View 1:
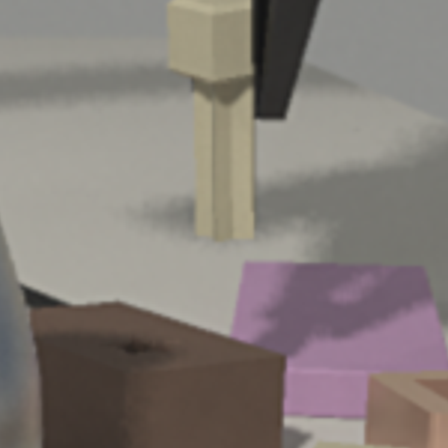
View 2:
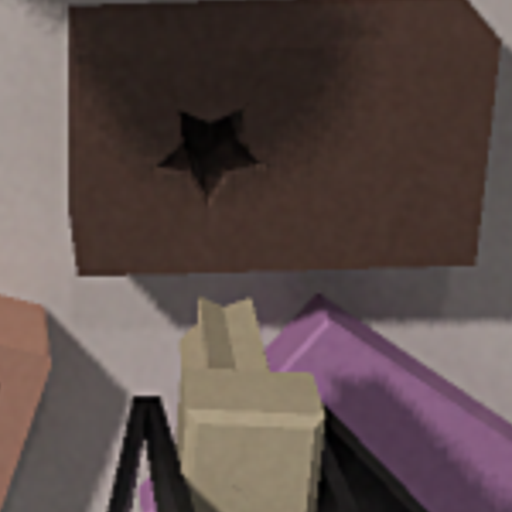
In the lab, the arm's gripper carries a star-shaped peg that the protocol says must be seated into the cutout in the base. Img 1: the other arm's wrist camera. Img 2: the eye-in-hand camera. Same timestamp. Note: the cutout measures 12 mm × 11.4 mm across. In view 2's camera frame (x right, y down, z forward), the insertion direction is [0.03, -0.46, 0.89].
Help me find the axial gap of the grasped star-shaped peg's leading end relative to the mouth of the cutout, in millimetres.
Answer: 16.5 mm

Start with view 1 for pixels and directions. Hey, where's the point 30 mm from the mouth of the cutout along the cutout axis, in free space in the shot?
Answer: [150, 154]

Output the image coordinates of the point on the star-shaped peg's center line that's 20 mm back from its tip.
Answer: [226, 109]

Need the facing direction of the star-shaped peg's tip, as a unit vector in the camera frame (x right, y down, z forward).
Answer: [0.08, 0.93, 0.37]

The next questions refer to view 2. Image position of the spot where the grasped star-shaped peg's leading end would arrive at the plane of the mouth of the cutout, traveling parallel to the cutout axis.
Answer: [203, 265]

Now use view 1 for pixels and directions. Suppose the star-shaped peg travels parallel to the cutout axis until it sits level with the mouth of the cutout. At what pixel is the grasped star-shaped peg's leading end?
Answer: [223, 337]

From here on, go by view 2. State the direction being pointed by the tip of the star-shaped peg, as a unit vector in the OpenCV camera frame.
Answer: [0.09, -0.36, 0.93]

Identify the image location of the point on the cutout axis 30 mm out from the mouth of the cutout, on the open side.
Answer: [247, 263]

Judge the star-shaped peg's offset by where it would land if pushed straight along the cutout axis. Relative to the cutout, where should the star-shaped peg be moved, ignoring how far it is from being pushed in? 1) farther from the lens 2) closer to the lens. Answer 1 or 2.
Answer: 2

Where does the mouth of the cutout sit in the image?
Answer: [210, 151]

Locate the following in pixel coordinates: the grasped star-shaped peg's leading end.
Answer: [221, 330]

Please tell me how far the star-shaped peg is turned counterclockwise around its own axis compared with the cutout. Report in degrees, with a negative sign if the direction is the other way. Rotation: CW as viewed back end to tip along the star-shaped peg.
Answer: -3

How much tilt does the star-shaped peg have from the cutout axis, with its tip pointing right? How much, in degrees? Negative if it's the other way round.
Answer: 1

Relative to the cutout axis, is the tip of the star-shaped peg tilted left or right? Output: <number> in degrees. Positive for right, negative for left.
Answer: 1

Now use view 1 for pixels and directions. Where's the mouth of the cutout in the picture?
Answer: [143, 345]

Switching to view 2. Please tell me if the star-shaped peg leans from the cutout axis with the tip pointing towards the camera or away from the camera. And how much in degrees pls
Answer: Away, 7°

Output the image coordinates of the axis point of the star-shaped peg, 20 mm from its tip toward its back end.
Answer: [236, 402]

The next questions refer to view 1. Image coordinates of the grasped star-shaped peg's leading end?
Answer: [228, 234]

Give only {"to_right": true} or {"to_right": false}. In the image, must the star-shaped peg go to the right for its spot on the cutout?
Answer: {"to_right": false}

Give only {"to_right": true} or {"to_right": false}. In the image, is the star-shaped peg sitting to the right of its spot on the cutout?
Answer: {"to_right": true}
